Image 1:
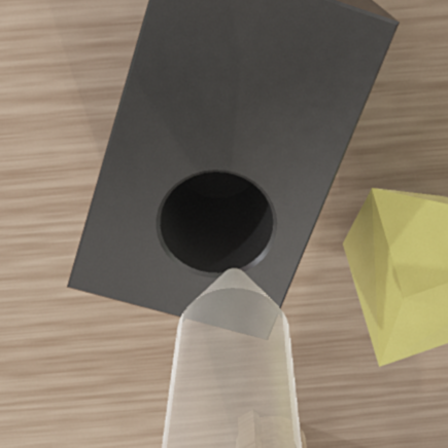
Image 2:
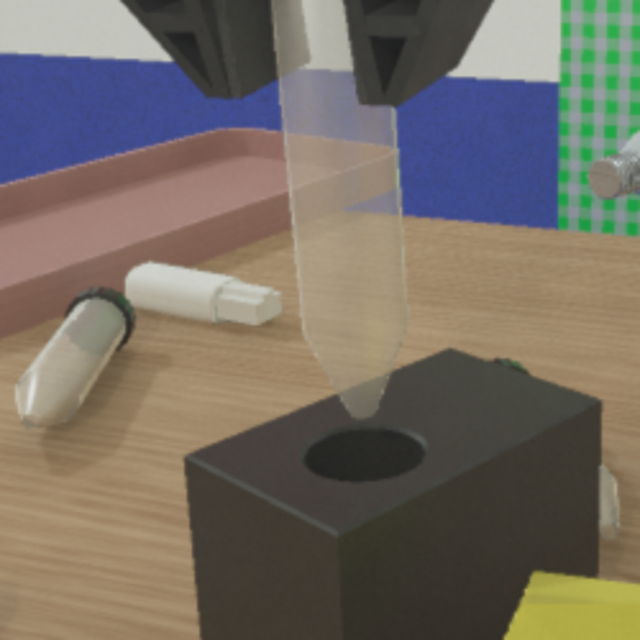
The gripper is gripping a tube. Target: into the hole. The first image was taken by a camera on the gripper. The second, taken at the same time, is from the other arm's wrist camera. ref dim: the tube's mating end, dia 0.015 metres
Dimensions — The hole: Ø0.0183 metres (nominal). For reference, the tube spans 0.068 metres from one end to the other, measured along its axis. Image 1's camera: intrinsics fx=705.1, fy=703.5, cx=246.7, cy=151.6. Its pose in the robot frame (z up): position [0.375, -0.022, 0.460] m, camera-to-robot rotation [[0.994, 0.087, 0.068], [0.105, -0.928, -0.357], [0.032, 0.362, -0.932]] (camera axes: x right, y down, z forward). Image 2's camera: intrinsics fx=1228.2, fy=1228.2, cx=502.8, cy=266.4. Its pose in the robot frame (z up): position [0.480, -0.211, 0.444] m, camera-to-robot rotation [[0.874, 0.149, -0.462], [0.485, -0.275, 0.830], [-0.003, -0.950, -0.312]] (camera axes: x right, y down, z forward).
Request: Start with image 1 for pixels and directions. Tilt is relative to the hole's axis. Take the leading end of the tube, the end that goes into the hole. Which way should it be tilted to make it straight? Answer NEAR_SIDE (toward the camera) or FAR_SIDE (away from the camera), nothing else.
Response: FAR_SIDE
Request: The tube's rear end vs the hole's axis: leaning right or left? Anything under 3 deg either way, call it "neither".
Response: neither
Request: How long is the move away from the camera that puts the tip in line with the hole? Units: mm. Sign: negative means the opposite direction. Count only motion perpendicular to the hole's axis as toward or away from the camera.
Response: -4.6
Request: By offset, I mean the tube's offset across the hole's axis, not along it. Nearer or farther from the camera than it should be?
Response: farther
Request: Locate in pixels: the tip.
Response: (234, 279)
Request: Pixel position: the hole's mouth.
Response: (216, 225)
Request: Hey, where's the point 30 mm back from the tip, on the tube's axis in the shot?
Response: (232, 427)
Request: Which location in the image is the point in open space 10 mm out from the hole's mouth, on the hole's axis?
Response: (216, 256)
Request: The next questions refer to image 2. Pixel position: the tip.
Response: (362, 412)
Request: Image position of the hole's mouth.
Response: (364, 451)
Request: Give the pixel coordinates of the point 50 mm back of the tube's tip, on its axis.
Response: (335, 71)
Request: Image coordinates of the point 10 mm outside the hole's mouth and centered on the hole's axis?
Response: (362, 391)
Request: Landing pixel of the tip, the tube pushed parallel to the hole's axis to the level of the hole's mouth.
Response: (365, 467)
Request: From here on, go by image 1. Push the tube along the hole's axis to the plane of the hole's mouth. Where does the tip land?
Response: (233, 250)
